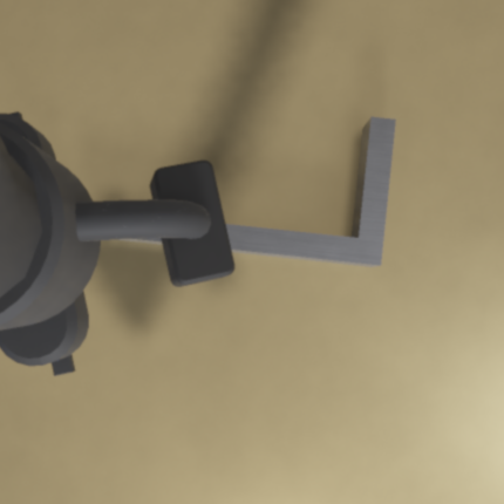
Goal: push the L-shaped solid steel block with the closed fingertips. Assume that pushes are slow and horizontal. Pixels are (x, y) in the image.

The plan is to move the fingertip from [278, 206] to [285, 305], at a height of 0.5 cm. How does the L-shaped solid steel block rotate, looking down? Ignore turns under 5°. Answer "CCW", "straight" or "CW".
straight
